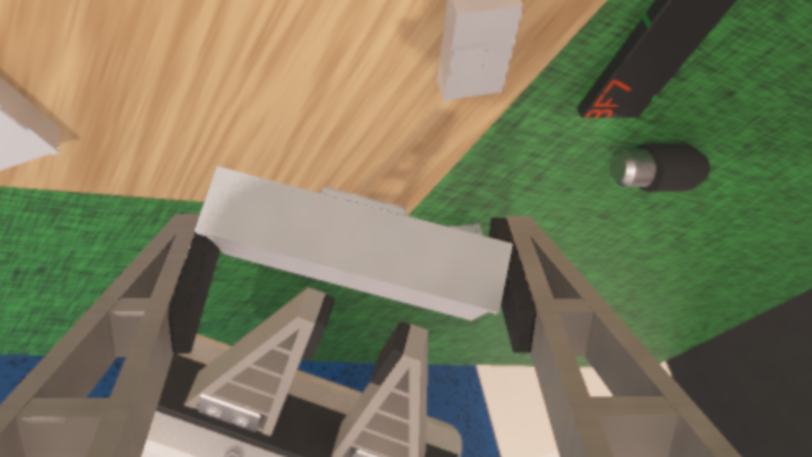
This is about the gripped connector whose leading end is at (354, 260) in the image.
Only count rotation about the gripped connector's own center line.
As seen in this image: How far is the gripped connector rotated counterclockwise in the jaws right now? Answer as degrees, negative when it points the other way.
-14.6

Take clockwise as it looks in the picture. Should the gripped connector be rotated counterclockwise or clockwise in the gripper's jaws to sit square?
counterclockwise

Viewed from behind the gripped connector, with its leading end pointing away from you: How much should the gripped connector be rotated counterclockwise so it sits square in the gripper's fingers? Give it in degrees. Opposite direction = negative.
14.6

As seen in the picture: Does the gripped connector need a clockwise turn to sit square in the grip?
no

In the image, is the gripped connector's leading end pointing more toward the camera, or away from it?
away
